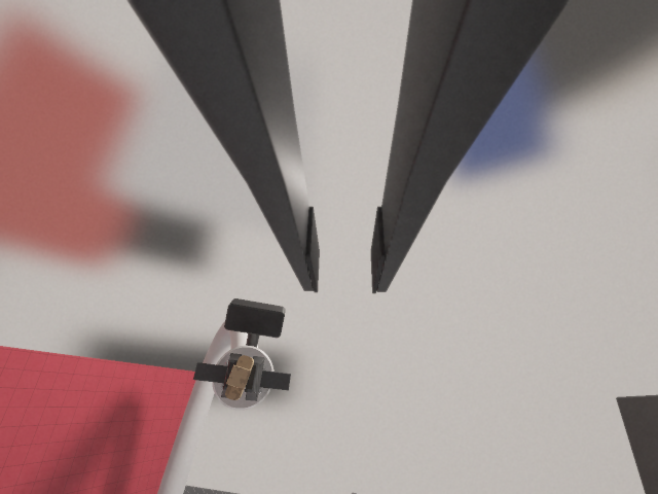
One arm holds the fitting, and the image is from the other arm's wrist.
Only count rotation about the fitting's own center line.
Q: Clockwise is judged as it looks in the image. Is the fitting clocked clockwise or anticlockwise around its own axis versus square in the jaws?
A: Clockwise
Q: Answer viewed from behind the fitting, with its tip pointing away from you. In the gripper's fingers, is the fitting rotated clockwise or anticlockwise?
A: Anticlockwise
